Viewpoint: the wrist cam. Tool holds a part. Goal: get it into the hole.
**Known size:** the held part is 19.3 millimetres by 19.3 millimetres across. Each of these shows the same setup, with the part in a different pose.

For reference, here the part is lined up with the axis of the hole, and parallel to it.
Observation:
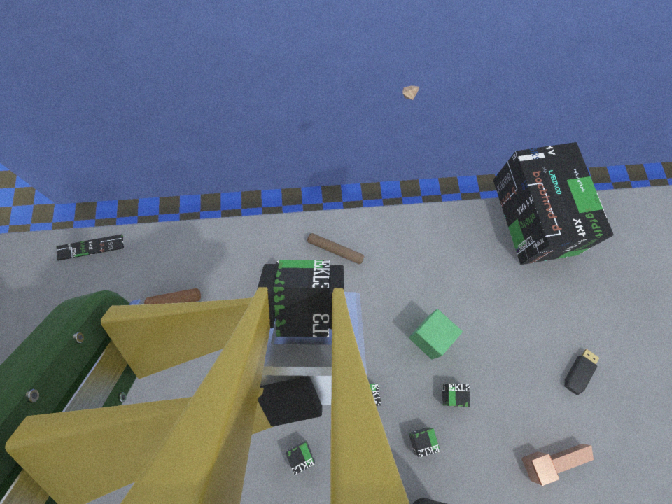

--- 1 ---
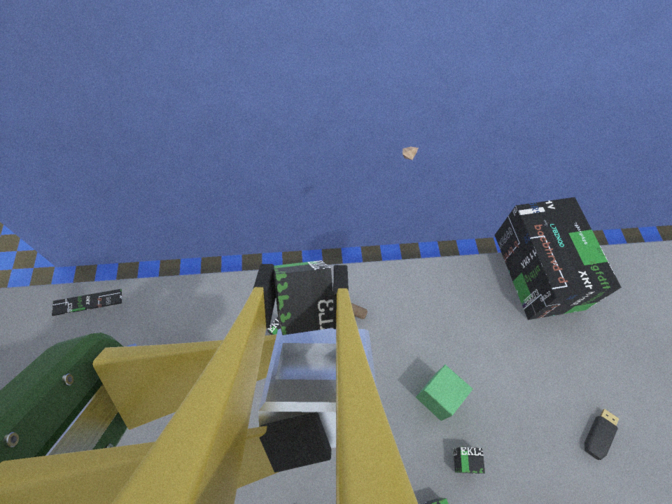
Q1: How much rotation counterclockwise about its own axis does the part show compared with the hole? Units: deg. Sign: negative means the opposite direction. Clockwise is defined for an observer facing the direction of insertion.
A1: 12
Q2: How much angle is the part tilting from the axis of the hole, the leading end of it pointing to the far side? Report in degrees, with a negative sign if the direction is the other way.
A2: -12
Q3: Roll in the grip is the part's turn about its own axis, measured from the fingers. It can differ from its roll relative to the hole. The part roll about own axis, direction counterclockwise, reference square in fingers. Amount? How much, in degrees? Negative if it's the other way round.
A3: 11
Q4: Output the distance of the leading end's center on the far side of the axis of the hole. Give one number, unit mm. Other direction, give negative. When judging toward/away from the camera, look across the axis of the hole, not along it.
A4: 8.7
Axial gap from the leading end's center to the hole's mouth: 10.2 mm

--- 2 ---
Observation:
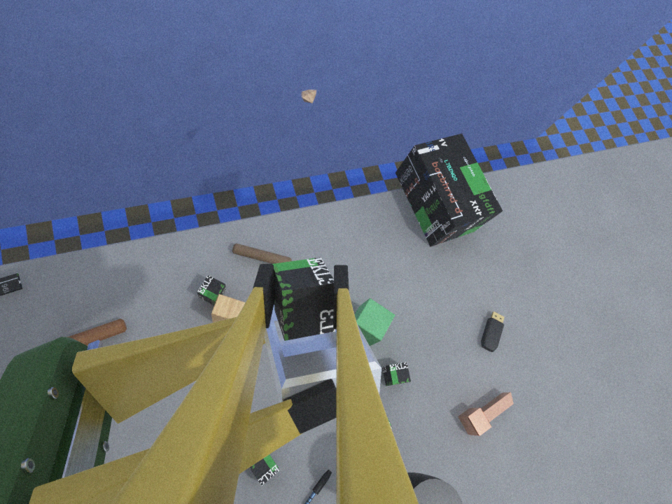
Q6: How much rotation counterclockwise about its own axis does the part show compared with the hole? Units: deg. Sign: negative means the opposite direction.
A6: 1
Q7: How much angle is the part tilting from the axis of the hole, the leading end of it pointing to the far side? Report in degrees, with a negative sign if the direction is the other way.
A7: 0
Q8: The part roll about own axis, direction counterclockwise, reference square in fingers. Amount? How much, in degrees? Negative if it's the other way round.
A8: 18
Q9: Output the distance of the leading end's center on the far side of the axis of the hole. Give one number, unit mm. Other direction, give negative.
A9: -5.6
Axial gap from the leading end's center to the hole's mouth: 10.5 mm

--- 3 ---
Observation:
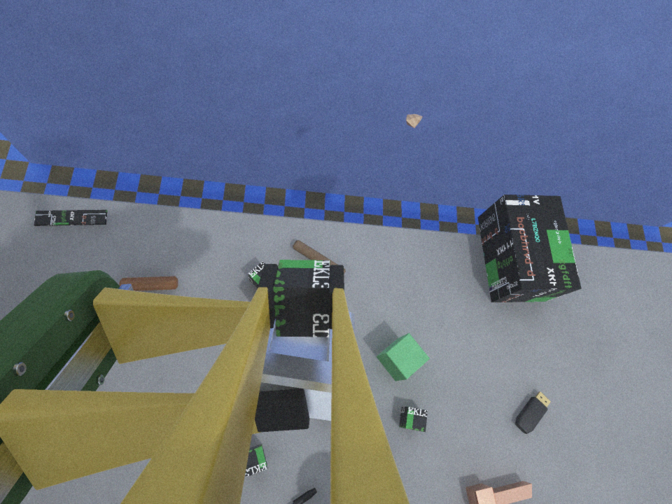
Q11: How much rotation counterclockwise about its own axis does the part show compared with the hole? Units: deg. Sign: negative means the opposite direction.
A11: 1
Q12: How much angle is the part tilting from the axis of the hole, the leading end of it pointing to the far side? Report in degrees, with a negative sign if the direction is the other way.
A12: 1
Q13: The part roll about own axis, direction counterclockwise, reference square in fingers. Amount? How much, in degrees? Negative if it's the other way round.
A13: 0
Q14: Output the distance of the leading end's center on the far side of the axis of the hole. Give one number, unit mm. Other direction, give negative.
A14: -2.7
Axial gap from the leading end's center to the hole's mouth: 10.4 mm

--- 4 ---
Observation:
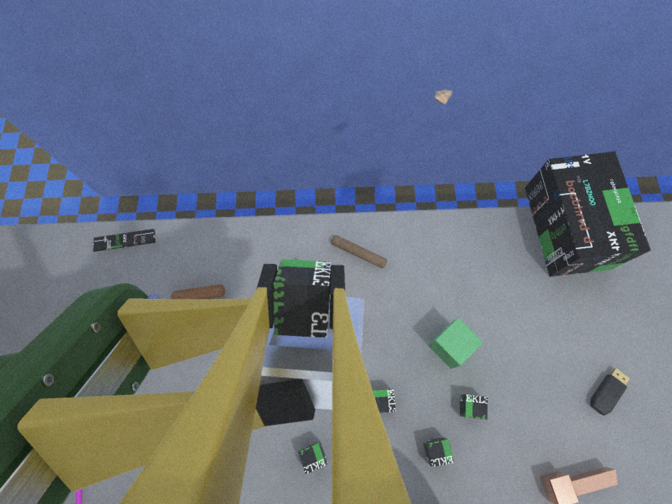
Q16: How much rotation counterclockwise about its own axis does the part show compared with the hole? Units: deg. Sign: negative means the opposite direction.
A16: 4
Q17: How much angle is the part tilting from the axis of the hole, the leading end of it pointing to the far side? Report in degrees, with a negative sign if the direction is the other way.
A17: -4
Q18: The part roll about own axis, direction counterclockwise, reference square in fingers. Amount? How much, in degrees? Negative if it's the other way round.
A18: -2
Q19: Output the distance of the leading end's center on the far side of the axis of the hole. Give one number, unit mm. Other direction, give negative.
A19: -2.4
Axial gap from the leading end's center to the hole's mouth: 4.8 mm

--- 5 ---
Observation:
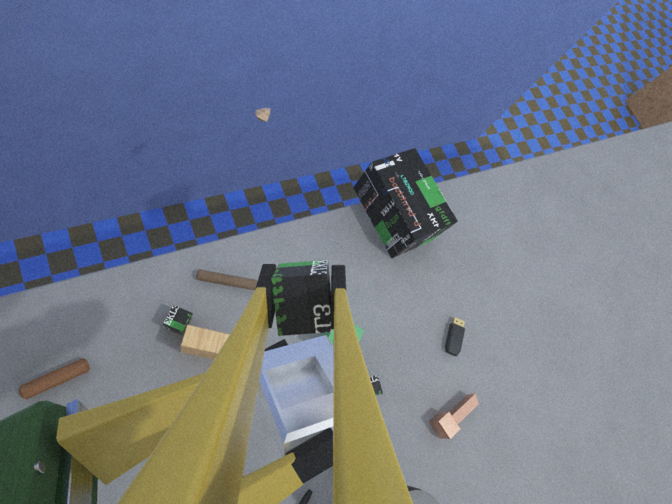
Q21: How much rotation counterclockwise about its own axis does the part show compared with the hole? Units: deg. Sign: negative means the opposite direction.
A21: -24
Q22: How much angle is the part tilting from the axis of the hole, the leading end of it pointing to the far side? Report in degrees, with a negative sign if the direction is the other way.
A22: -15
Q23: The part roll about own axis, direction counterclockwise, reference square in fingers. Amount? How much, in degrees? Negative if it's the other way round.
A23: -1
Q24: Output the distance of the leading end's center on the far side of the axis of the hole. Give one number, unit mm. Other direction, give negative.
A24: -3.7
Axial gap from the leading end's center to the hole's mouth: 32.7 mm

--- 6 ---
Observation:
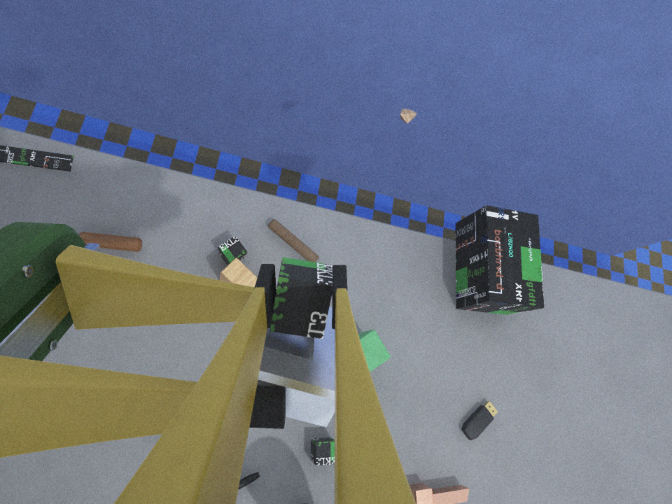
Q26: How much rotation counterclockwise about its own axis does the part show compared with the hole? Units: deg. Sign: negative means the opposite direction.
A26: 0
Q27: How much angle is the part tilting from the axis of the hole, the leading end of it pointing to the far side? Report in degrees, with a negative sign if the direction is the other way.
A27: -8
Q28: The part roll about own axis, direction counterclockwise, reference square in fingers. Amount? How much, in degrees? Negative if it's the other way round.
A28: 2
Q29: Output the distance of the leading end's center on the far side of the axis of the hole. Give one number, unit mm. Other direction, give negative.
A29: 2.9
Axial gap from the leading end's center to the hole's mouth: 3.4 mm

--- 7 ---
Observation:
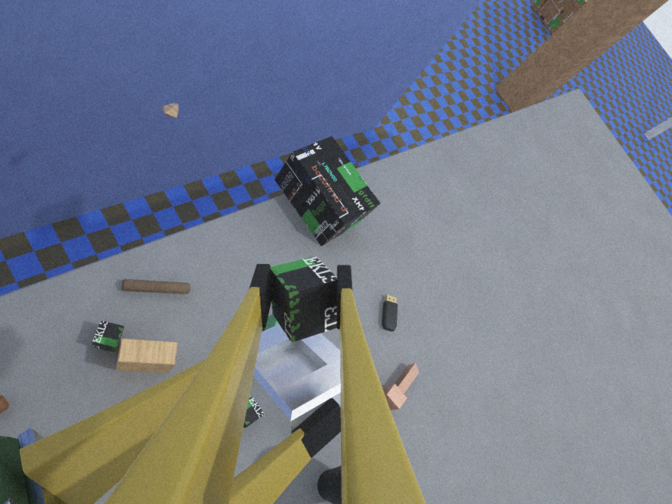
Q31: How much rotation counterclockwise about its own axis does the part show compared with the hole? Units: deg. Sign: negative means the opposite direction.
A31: -10
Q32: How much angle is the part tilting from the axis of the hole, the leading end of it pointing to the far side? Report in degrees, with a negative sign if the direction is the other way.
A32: 0
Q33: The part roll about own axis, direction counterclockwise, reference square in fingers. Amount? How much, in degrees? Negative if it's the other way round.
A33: 28
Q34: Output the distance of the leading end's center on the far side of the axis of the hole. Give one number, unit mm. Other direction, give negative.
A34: -3.5
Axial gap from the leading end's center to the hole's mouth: 22.8 mm
